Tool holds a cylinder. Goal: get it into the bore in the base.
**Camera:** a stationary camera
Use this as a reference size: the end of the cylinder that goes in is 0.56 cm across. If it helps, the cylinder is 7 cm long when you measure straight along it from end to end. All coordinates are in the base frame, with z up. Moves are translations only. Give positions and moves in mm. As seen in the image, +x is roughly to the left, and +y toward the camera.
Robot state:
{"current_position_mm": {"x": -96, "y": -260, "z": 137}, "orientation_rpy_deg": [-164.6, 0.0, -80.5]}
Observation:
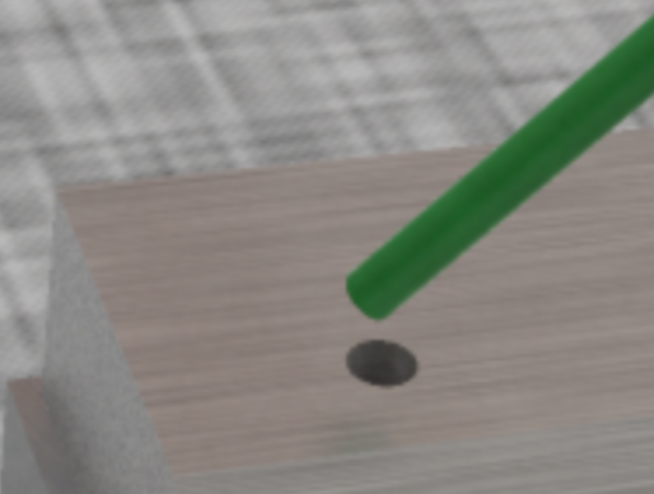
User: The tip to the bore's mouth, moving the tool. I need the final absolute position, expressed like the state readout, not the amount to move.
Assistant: {"x": -98, "y": -262, "z": 128}
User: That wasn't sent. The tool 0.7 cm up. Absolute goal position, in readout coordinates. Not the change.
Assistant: {"x": -96, "y": -260, "z": 144}
